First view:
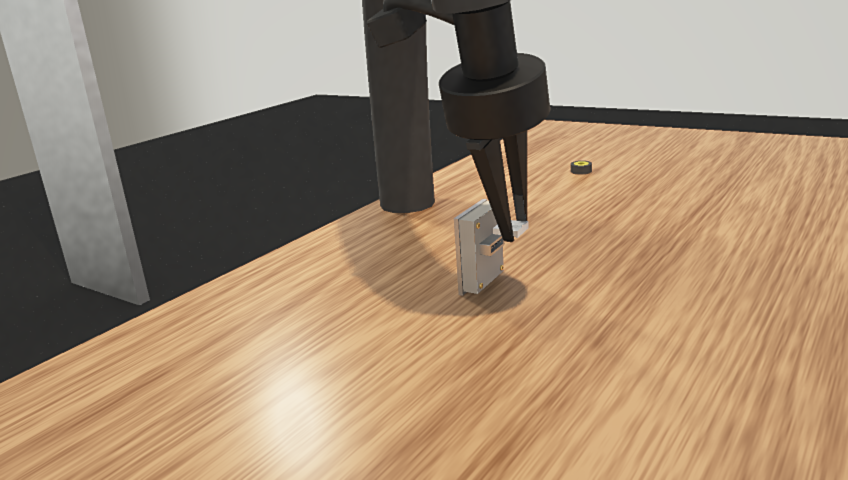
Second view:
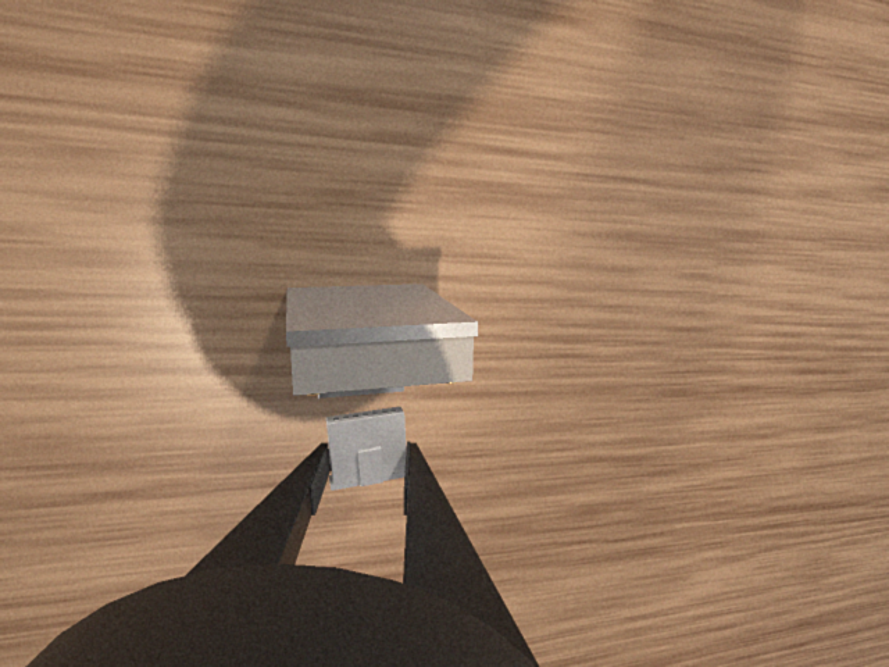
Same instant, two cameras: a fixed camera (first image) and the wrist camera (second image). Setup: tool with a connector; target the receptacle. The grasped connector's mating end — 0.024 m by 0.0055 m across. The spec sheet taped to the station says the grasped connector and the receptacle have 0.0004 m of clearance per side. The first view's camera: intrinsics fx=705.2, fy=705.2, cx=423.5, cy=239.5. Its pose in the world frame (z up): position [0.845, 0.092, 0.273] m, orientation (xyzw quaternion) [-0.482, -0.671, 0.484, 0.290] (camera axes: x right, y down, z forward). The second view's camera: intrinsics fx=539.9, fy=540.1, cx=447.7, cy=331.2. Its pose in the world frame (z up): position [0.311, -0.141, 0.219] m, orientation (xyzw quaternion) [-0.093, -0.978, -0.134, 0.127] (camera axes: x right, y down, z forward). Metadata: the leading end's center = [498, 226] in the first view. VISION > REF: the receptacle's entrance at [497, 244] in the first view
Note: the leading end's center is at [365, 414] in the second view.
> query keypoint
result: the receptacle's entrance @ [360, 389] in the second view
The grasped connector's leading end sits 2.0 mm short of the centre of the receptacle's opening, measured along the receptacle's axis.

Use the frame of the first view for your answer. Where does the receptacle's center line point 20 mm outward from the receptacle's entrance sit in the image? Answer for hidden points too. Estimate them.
[518, 248]
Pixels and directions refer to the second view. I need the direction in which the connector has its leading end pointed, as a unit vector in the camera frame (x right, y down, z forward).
[-0.03, -0.96, -0.26]
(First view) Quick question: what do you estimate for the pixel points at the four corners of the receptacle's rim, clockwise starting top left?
[490, 246], [503, 236], [503, 243], [491, 253]
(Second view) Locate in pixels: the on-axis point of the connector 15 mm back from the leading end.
[368, 457]
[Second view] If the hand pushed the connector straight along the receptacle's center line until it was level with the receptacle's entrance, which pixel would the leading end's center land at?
[365, 408]
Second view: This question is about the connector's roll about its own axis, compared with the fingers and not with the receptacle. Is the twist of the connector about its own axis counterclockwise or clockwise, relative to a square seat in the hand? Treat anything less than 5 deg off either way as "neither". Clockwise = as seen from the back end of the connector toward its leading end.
clockwise
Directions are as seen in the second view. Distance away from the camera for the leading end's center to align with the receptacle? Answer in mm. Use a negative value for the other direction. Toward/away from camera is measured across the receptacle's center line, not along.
17.3
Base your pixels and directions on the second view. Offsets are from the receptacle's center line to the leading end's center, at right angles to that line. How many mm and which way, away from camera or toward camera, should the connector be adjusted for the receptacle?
17.3 mm away from the camera.
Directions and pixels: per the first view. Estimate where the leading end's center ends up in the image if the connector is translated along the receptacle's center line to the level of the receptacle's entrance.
[496, 226]
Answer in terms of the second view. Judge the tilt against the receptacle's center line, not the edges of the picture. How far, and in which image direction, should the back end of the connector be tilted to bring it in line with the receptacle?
2.8° to the left
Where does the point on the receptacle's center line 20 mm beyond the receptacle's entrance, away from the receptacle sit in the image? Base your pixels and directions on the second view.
[361, 443]
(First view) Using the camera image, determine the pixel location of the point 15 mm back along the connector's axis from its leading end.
[514, 228]
